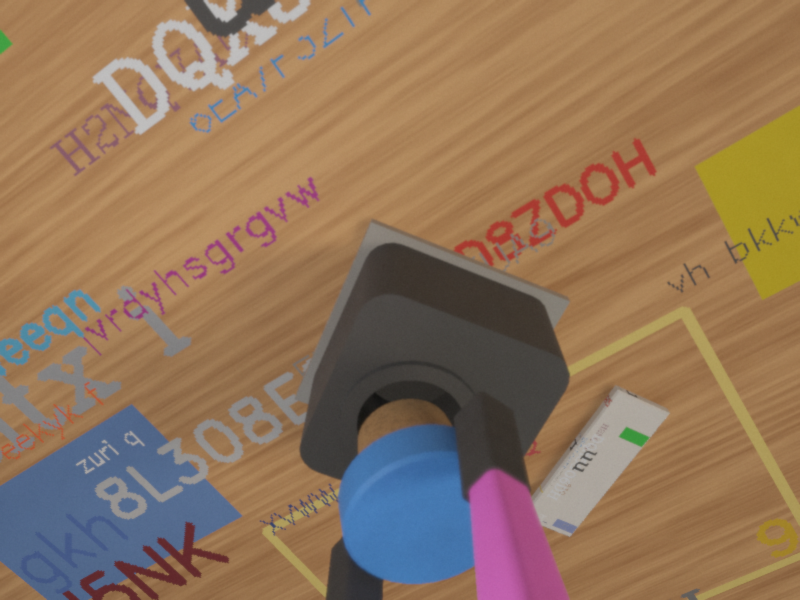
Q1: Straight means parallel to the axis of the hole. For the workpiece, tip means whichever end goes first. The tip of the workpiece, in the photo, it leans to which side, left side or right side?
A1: left
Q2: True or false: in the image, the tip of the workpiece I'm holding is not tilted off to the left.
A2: False
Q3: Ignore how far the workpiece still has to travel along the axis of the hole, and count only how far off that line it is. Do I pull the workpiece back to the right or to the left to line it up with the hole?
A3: right
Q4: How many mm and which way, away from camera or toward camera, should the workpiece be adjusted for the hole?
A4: 2.2 mm toward the camera.
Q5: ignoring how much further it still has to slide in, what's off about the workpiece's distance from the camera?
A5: it's too far
